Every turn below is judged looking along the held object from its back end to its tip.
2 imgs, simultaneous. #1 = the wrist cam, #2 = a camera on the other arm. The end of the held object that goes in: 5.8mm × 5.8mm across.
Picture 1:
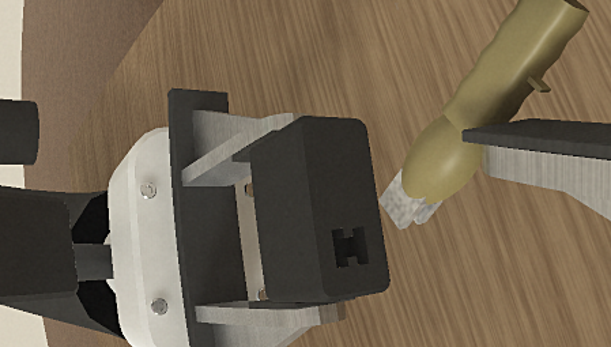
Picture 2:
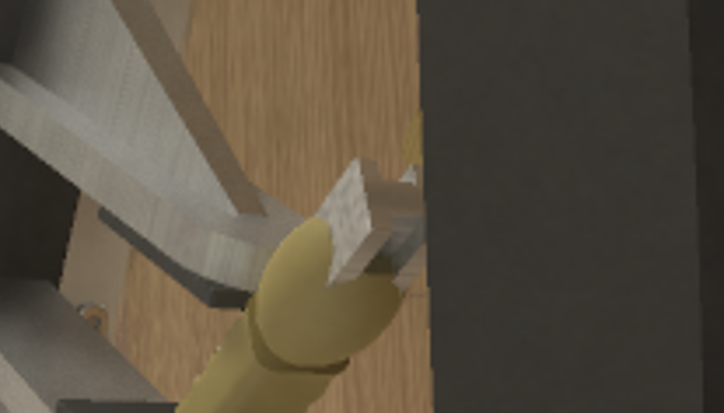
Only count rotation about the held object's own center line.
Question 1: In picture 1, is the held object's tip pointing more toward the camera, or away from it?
away
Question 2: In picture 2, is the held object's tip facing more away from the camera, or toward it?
toward
